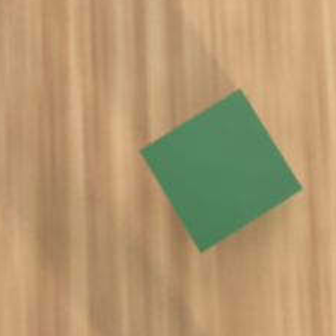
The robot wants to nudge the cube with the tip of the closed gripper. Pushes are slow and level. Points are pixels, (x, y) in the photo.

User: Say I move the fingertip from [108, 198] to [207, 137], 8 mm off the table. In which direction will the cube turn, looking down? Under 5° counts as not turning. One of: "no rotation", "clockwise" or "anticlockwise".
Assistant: clockwise
